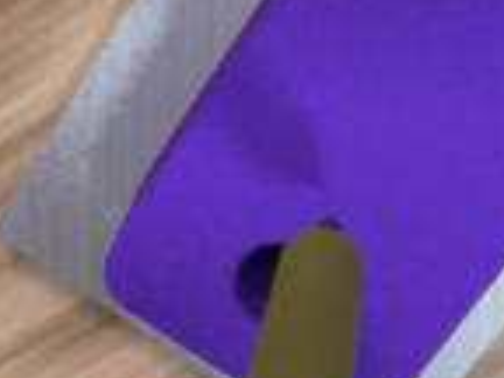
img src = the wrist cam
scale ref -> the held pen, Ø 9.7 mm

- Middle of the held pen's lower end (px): [331, 217]
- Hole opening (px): [277, 287]
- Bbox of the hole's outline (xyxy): [235, 246, 320, 327]
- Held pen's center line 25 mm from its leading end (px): [320, 276]
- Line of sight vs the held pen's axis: 15 deg
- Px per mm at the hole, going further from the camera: 7.1
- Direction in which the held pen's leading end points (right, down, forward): [0.10, -0.39, 0.92]
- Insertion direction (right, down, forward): [0.07, -0.41, 0.91]
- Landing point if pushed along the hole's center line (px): [333, 198]

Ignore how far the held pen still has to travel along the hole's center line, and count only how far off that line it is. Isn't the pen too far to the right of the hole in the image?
Yes

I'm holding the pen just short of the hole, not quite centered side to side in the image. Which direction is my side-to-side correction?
Leftward.

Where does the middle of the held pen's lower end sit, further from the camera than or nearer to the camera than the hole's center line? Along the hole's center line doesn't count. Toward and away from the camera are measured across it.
Nearer

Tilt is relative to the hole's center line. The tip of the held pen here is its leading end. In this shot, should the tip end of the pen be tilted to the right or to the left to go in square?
It should be tilted to the left.

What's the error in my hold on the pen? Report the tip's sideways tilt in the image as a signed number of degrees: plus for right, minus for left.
2°

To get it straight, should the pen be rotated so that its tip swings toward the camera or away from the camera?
Toward the camera
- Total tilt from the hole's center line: 2 deg
